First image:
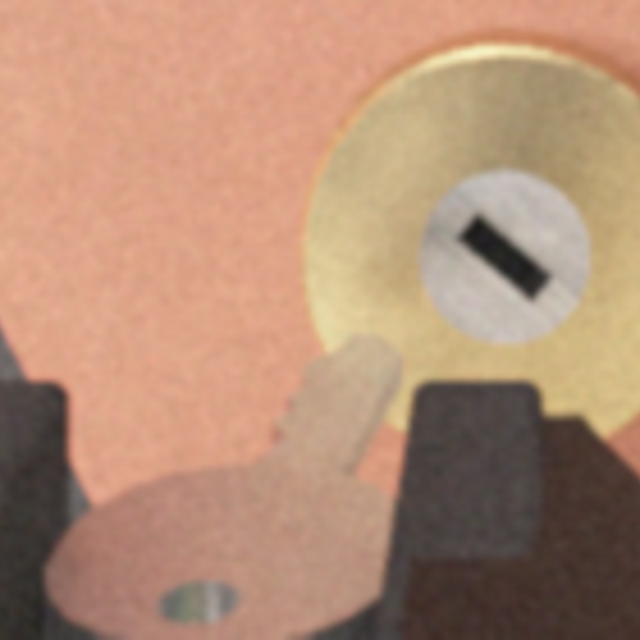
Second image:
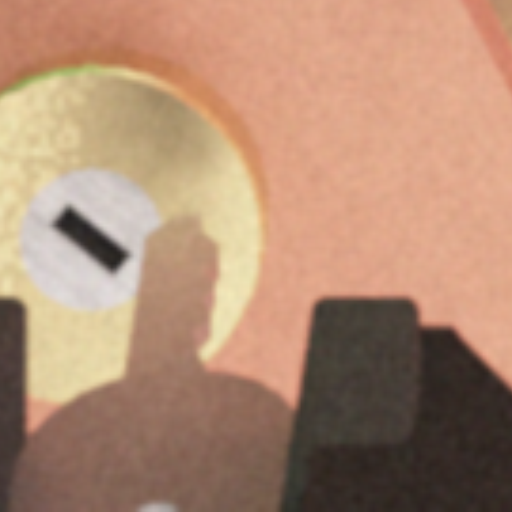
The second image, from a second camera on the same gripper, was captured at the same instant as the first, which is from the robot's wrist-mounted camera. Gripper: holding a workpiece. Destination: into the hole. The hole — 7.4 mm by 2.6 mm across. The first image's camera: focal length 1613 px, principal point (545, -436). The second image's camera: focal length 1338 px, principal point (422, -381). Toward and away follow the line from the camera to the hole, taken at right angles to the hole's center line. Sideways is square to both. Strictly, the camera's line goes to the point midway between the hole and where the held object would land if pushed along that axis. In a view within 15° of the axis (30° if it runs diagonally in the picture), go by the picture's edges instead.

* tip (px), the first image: (364, 348)
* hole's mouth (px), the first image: (504, 257)
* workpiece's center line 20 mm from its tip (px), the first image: (287, 480)
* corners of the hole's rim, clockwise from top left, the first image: (477, 211), (554, 276), (532, 303), (455, 238)
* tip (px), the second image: (189, 224)
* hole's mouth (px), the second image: (91, 239)
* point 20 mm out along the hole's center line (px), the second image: (31, 368)
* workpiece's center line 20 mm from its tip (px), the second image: (173, 377)
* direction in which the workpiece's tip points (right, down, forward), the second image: [-0.12, -0.09, 0.99]
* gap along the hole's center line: 6 mm
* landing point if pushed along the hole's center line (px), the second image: (199, 193)
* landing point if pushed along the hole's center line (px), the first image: (375, 311)
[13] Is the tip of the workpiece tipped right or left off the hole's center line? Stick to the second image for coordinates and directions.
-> left
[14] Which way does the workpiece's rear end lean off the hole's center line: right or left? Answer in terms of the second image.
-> right
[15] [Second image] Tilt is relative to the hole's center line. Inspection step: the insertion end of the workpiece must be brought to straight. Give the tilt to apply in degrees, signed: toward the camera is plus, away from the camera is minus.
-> -2°
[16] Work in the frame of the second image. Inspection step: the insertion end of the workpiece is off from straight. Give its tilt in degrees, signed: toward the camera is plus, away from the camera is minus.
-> 2°
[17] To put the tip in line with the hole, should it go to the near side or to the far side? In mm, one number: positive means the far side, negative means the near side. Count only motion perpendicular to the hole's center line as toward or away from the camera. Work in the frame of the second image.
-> +7
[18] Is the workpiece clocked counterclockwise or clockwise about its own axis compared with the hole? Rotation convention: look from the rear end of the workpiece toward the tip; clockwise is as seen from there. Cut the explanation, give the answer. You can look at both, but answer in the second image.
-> counterclockwise
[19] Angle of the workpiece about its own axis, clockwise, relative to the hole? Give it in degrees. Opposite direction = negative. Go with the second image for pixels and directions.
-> -39
